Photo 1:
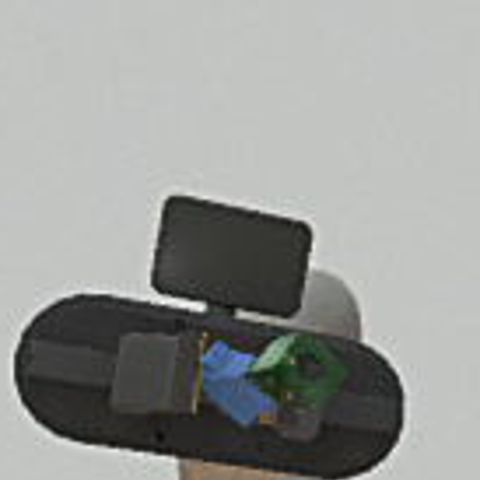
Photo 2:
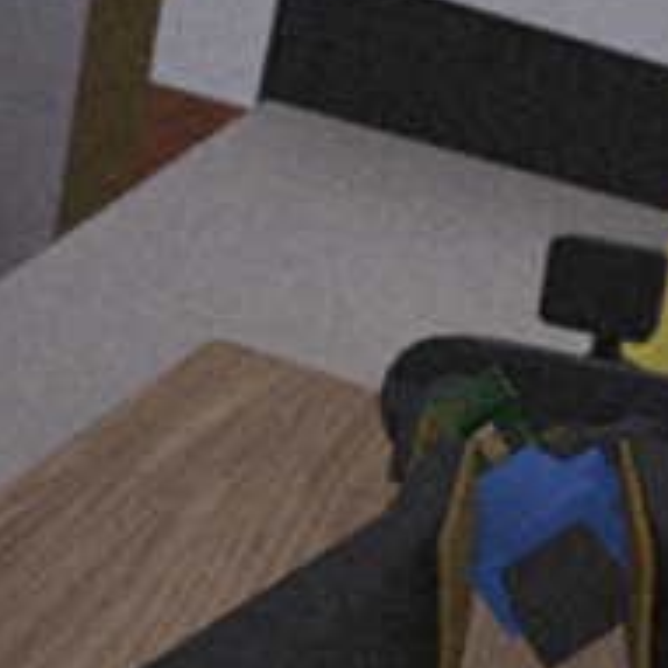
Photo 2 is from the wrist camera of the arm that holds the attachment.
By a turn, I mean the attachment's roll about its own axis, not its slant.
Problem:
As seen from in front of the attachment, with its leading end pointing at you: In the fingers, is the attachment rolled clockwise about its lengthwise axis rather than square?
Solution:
Yes
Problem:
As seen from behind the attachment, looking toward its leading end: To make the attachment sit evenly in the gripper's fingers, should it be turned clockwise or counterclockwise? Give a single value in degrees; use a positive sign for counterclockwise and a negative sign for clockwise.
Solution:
-30
